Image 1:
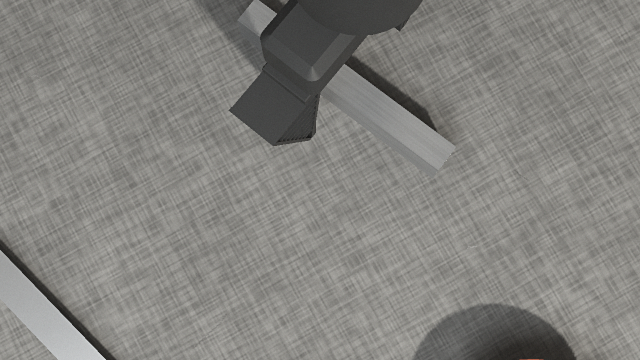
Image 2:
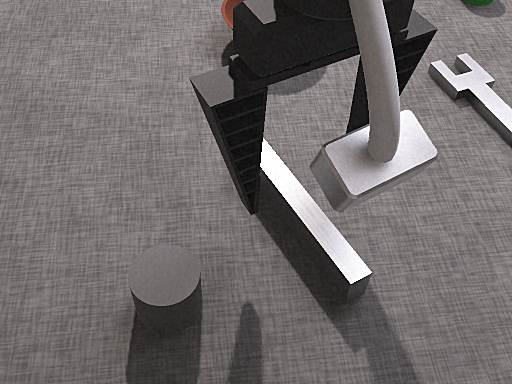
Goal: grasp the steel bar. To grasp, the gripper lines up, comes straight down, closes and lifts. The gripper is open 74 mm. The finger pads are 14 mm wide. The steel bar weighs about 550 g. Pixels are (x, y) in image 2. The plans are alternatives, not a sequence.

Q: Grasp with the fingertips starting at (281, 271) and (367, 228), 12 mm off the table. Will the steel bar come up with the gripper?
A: Yes

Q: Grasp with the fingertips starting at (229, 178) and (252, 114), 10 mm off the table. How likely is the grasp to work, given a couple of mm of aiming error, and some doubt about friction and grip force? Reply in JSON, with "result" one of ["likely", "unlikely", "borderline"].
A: {"result": "unlikely"}

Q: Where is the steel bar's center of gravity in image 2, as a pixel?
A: (298, 212)

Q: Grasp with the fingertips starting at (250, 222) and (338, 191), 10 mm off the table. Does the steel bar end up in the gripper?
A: Yes.
